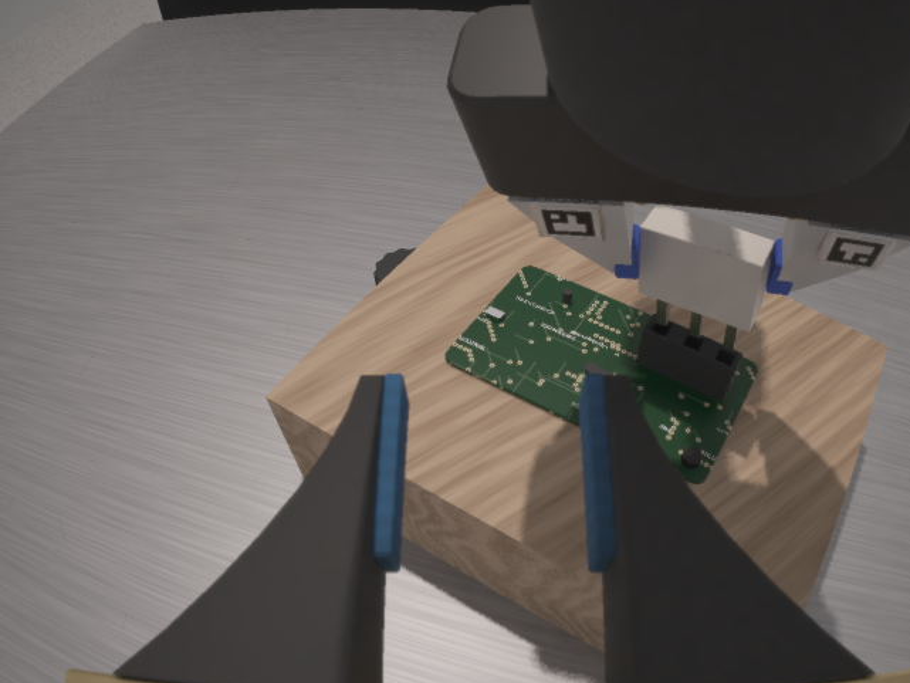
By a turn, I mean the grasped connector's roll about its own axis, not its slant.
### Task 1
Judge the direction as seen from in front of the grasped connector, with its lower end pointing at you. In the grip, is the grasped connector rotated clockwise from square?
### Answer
No
